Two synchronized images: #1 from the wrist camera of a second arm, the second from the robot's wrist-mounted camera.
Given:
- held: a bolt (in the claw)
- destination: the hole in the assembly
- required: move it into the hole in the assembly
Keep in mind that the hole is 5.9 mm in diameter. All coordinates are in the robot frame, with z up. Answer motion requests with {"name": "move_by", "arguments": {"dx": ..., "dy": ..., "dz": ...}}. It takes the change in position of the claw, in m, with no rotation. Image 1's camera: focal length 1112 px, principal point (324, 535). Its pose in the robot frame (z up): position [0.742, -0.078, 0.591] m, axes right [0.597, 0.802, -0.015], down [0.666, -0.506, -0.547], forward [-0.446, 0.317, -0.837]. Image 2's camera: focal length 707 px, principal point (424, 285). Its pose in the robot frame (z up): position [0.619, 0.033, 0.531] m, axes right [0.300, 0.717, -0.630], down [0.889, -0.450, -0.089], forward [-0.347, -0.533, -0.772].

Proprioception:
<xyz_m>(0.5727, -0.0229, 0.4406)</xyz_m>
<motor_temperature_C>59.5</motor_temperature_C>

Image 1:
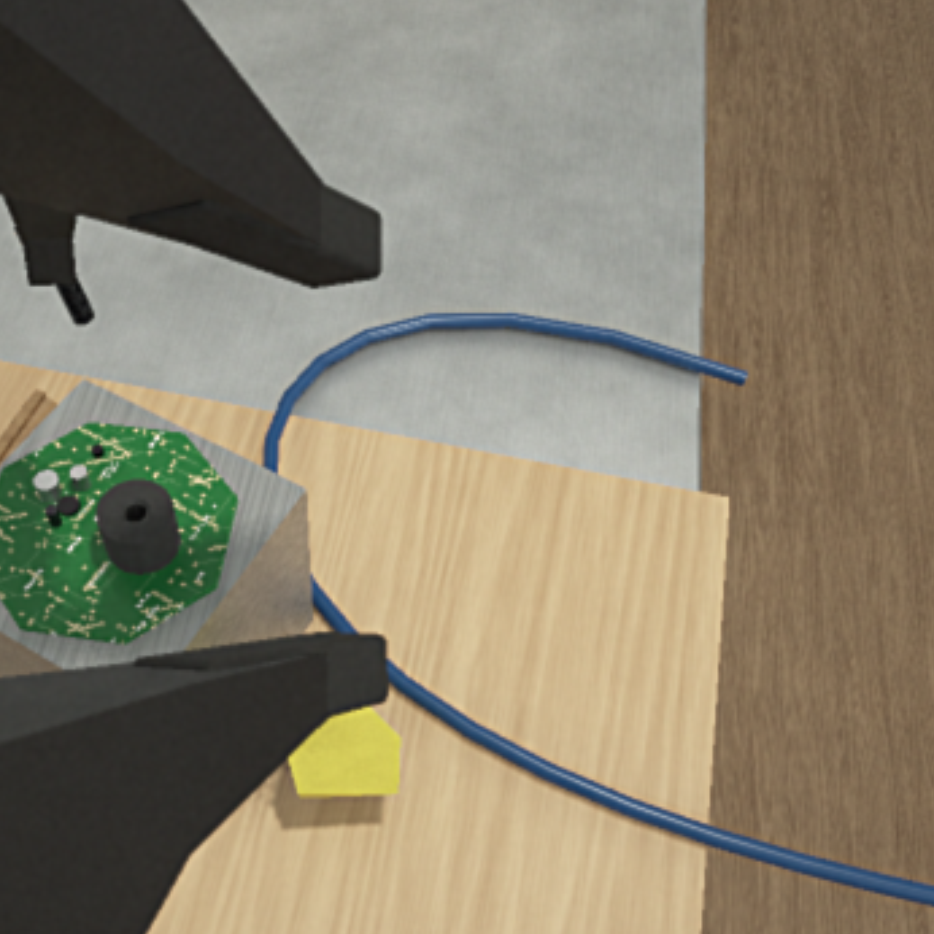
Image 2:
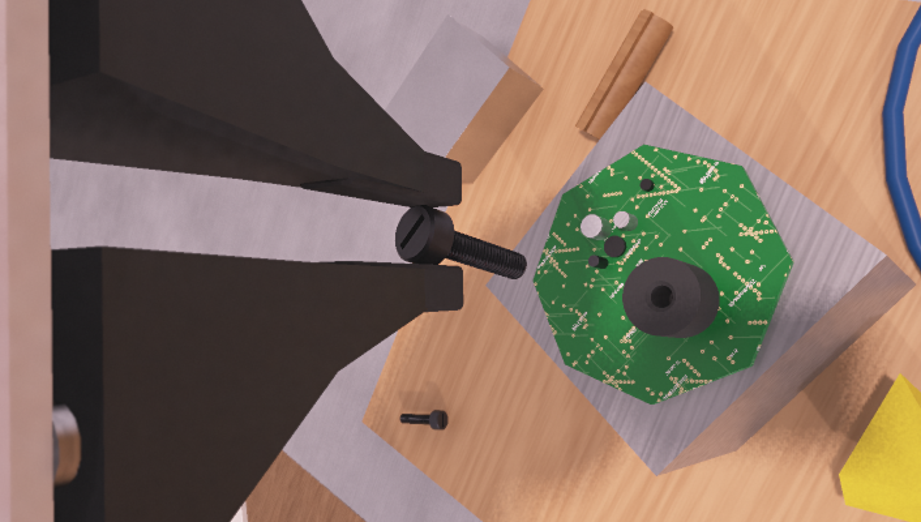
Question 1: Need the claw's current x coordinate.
0.5727 m
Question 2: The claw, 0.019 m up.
{"name": "move_by", "arguments": {"dx": 0.0000, "dy": 0.0000, "dz": 0.0190}}
